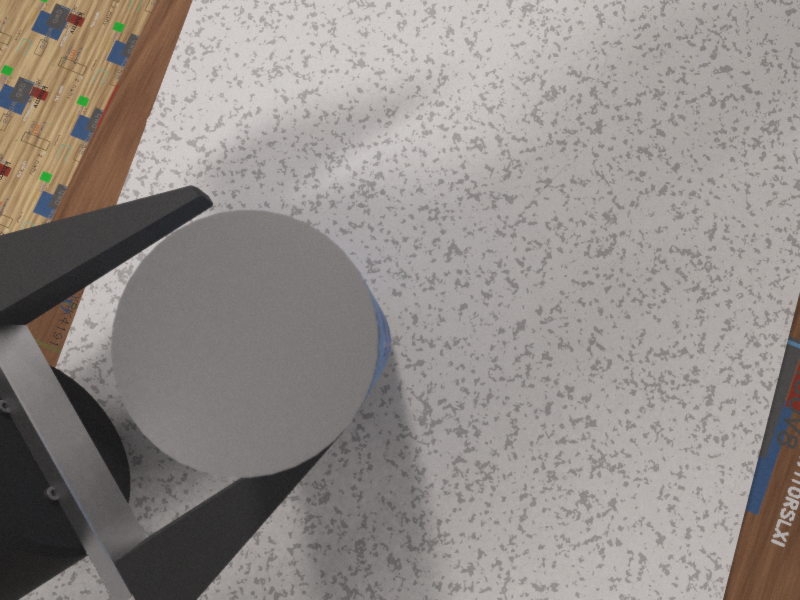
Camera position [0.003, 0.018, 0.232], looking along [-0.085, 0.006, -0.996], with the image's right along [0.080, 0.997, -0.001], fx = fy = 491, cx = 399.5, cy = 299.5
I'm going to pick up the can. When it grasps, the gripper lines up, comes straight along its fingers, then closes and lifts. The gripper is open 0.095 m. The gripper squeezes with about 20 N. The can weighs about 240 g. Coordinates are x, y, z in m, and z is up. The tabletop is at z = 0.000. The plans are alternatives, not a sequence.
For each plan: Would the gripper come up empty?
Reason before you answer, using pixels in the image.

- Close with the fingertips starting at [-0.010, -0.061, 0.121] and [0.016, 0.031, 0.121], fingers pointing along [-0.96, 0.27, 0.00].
Open fingertips: [45, 311] and [459, 393]
Their height above the table: 0.121 m
Way in: clear.
The fingers overlap it by 0.024 m from their tips.
Width at the pads: 0.051 m
Once gripped, the pads press on it about 10° from head-on.
Weight: about 240 g
Center of mass: [307, 341]
The pads can hold that.
Answer: No

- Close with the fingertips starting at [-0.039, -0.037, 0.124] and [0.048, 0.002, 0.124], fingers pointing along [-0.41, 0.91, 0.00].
Open fingertips: [139, 174] and [337, 557]
Their height above the table: 0.124 m
Way in: clear.
The fingers overlap it by 0.020 m from their tips.
Width at the pads: 0.050 m
Once gripped, the pads press on it about 20° from head-on.
Weight: about 240 g
Center of mass: [307, 341]
The pads can hold that.
Answer: No
